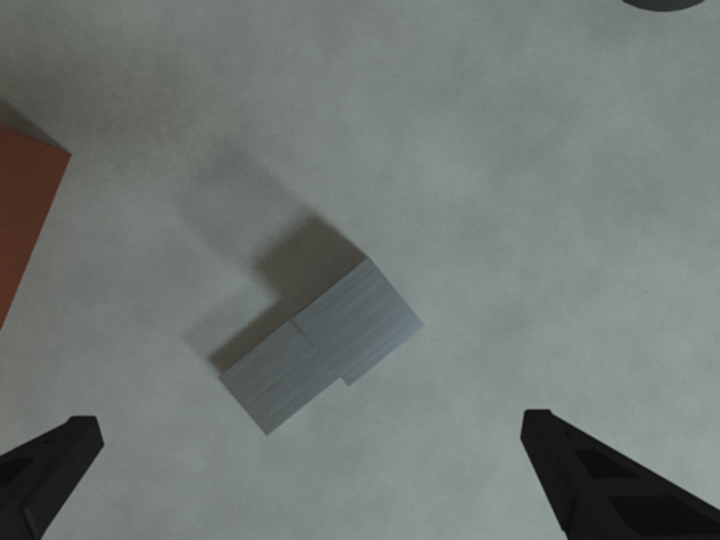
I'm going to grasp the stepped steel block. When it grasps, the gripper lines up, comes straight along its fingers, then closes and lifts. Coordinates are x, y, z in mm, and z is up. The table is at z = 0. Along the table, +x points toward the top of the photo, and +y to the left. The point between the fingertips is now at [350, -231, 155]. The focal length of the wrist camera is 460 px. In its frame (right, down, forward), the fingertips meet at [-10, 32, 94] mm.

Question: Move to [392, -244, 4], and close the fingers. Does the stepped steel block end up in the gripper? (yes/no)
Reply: no
